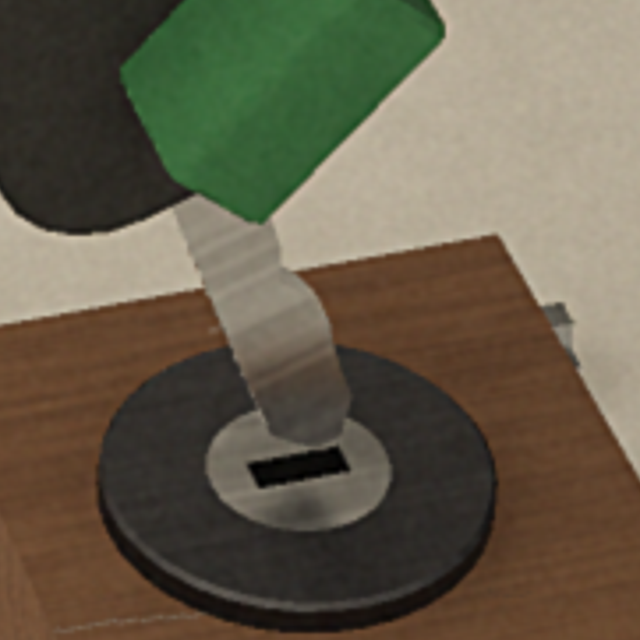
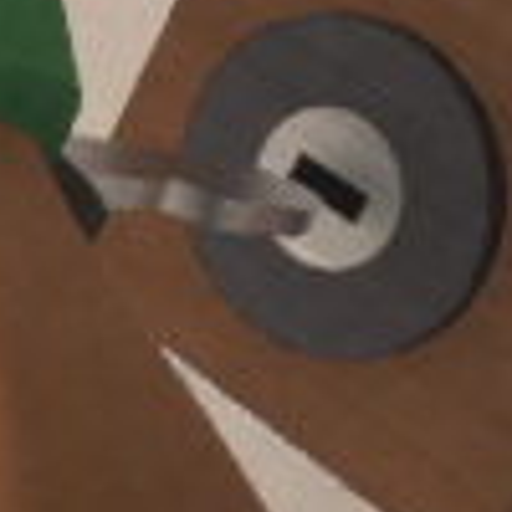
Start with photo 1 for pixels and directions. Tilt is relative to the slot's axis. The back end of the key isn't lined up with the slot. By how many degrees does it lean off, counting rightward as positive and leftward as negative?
-20°

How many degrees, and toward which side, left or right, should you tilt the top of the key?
20 degrees, right

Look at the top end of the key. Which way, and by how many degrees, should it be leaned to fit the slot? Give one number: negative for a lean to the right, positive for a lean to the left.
-20°

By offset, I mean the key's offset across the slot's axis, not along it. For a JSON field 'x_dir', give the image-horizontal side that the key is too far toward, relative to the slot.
right

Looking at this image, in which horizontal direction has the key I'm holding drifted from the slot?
To the right.

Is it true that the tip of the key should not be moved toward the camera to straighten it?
No

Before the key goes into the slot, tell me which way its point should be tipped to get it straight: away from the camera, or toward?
Toward
